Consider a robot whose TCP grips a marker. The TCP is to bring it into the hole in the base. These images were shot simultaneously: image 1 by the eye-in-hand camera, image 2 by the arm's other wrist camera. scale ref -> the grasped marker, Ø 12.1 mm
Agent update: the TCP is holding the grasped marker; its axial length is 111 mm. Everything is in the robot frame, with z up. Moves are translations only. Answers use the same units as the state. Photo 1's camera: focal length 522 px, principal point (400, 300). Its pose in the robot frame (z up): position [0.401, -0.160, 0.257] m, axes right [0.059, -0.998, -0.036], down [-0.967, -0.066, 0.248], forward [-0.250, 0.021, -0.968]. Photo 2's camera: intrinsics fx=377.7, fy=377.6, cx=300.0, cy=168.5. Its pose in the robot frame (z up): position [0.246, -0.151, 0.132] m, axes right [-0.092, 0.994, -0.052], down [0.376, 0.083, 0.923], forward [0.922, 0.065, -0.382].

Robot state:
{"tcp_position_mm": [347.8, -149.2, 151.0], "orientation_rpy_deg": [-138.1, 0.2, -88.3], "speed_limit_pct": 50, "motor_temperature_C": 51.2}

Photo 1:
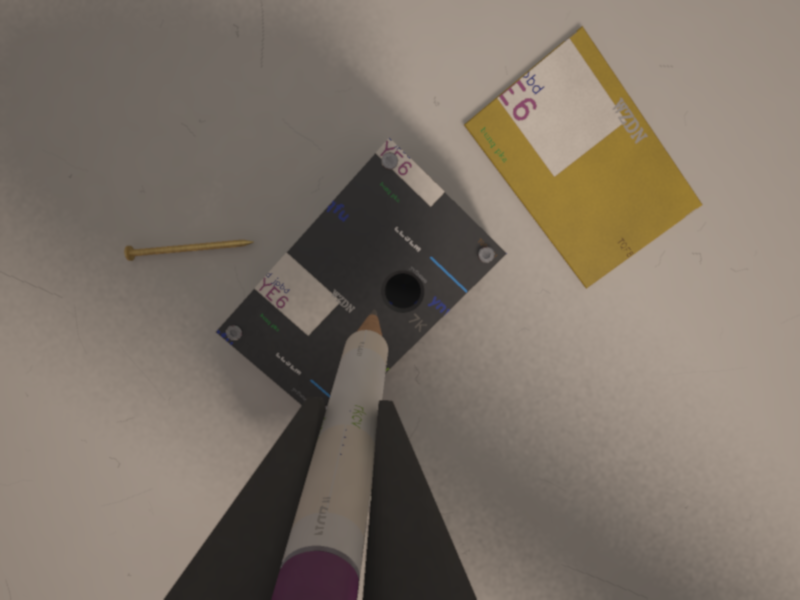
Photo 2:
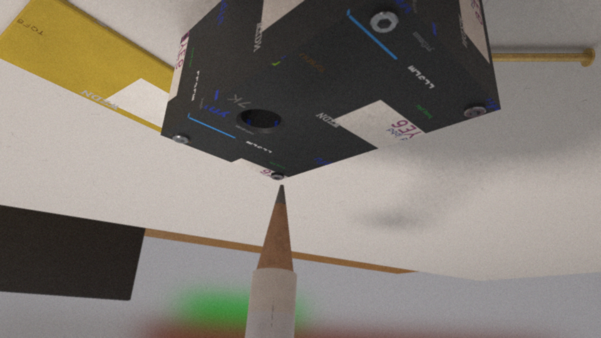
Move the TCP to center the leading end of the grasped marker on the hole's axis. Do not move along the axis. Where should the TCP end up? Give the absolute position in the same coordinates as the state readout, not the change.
[349.7, -157.8, 151.0]
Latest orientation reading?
[-138.1, 0.2, -88.3]
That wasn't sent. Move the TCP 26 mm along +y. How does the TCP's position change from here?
[0.0, 26.0, 0.0]
